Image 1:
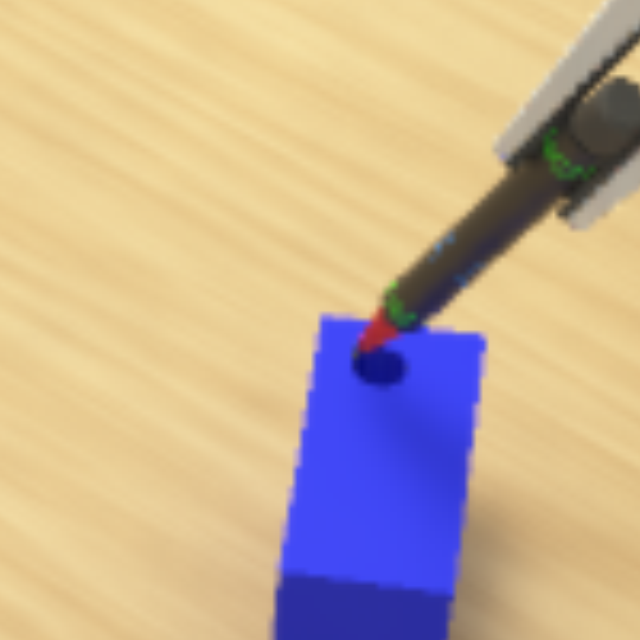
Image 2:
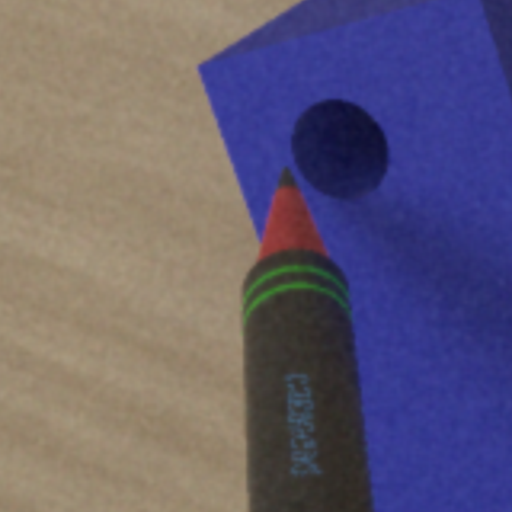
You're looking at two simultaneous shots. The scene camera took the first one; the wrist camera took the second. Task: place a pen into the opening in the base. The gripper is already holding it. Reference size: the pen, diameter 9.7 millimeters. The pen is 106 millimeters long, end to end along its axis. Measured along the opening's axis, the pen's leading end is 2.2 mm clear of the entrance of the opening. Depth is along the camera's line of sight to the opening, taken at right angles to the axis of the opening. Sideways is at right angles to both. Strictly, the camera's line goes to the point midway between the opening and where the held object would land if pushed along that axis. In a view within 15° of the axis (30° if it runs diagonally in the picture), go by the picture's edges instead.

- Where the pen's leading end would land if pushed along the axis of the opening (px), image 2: (295, 164)
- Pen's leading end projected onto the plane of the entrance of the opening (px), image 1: (352, 364)
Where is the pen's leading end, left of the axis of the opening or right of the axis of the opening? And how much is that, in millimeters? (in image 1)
Left, 5.3 mm
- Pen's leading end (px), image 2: (286, 171)
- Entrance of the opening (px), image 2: (339, 150)
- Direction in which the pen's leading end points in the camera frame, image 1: [-0.33, 0.27, 0.90]
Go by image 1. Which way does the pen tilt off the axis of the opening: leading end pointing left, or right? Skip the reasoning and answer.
Left
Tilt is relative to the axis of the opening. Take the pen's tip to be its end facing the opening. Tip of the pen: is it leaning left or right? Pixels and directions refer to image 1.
Left.
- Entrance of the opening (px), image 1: (380, 366)
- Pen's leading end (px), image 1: (352, 355)
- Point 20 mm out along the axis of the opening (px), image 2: (250, 221)
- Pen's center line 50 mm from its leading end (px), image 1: (471, 246)
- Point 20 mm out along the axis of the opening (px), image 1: (390, 287)
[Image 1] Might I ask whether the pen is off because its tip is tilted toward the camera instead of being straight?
No
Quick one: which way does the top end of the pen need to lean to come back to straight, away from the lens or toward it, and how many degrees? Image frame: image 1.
Away from the lens, 19°
